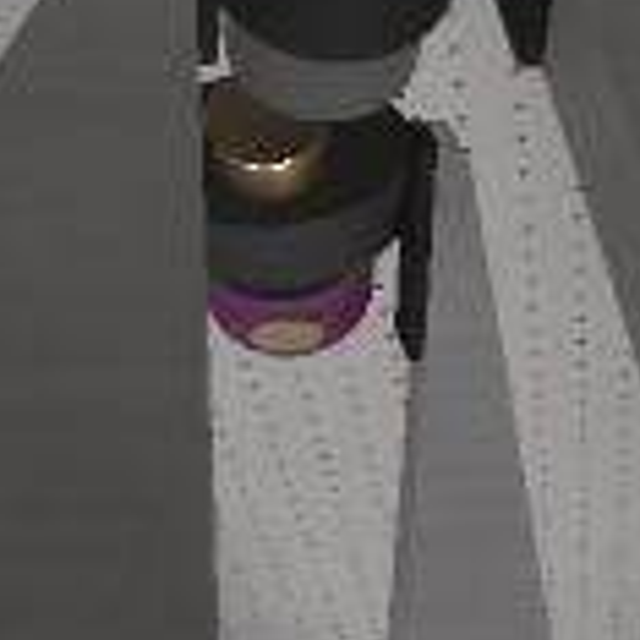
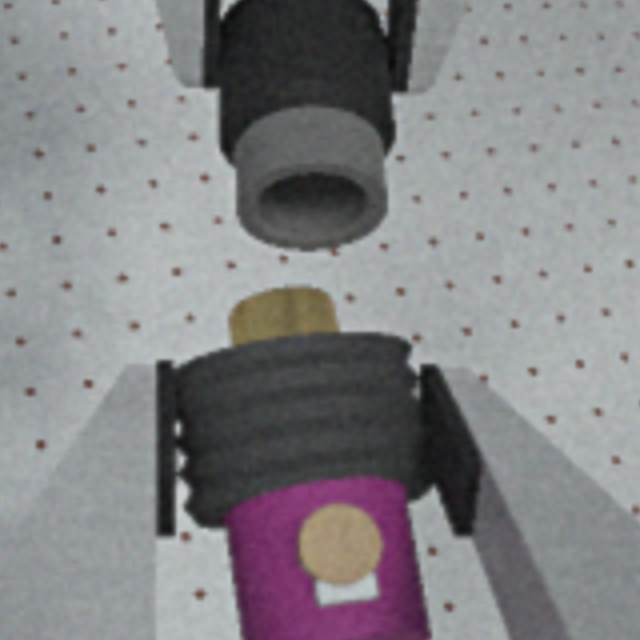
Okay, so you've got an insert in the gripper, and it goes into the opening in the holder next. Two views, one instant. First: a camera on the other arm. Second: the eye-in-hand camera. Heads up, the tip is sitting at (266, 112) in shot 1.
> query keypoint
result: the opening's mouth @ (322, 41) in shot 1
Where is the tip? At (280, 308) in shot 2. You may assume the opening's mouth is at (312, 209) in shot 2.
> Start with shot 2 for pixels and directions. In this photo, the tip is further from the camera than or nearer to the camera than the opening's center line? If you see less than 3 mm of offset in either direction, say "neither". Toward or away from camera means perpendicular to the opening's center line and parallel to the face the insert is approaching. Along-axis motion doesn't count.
neither
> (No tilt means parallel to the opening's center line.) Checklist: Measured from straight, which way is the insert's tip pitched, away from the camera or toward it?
The tip is pitched 8° toward the camera.
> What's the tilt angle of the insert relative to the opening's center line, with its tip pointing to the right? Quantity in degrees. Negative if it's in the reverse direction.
-7
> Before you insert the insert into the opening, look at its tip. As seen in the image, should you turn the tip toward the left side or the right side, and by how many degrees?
The right side, 7 degrees
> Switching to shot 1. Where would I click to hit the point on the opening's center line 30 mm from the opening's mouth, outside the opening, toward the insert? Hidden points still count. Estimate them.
(290, 259)
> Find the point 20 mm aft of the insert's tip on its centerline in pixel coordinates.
(281, 223)
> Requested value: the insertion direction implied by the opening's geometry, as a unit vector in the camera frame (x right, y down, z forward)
[0.02, -0.70, -0.72]
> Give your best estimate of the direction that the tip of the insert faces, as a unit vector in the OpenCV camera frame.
[-0.11, -0.60, -0.79]
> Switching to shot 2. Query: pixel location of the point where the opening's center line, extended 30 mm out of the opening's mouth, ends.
(330, 505)
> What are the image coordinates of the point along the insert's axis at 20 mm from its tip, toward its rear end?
(317, 520)
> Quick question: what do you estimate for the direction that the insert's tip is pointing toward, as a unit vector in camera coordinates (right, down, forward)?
[-0.13, -0.94, 0.32]
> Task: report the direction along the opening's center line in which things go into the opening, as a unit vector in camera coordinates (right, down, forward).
[0.00, -0.90, 0.44]
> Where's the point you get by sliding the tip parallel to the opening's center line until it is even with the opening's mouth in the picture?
(275, 215)
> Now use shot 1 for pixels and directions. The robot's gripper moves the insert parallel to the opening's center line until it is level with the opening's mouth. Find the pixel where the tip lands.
(275, 29)
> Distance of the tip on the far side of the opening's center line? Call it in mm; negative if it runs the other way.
0.6
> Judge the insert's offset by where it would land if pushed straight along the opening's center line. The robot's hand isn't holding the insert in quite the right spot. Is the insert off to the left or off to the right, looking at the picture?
It's off to the left.
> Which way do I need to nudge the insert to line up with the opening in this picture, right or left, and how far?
Right, 3.5 mm
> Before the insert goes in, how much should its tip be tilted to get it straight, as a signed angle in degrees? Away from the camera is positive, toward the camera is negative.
+8°
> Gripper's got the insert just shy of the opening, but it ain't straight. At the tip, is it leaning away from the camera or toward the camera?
Toward
